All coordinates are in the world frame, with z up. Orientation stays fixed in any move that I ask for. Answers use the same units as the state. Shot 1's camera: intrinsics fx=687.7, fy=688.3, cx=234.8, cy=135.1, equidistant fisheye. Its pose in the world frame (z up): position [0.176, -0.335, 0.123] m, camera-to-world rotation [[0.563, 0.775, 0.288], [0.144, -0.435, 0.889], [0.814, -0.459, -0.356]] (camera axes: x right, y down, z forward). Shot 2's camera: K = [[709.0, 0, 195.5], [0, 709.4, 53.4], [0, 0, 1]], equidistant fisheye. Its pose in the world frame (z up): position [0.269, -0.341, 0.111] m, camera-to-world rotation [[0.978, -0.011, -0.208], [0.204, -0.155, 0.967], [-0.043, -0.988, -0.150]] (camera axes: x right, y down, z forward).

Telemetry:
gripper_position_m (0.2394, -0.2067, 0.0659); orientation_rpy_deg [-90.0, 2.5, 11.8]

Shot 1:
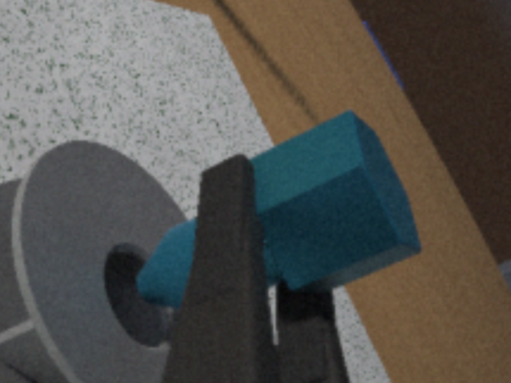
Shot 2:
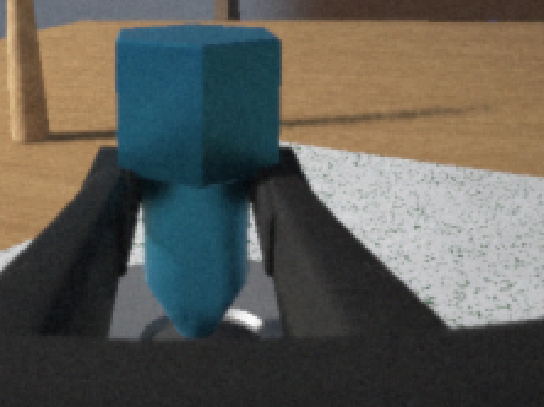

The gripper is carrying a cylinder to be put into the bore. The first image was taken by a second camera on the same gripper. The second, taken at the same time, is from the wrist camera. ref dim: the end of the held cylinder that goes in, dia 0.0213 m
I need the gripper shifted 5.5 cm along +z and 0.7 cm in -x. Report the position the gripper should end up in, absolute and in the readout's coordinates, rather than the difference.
(0.2324, -0.2067, 0.1209)
